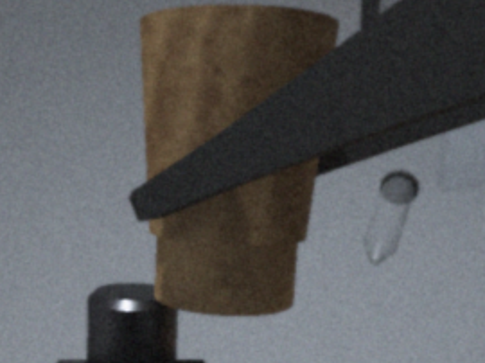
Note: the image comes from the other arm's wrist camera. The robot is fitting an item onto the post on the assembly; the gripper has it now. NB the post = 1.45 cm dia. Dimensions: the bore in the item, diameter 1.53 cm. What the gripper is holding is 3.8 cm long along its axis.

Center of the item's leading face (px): (223, 299)
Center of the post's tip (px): (133, 291)
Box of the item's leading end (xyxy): [154, 285, 293, 317]
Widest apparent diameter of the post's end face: 76 px
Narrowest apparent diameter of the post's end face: 18 px
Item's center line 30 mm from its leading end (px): (234, 88)
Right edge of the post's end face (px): (171, 292)
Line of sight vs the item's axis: 77.3°
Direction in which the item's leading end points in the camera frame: [-0.03, 0.98, 0.18]
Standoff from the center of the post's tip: 1.0 mm
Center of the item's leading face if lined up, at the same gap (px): (133, 284)
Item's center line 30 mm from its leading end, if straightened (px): (234, 88)
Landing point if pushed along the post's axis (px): (222, 306)
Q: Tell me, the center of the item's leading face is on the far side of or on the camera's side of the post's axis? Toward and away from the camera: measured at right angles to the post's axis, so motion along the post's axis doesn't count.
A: Camera's side
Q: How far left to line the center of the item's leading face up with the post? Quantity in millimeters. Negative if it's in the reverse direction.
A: +13.7
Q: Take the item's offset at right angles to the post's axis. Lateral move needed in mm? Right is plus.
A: -13.7 mm
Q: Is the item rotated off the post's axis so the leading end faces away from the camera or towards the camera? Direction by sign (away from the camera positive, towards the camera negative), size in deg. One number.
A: -1.4
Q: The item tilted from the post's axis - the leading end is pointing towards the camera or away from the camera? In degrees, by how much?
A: Towards, 1.4°
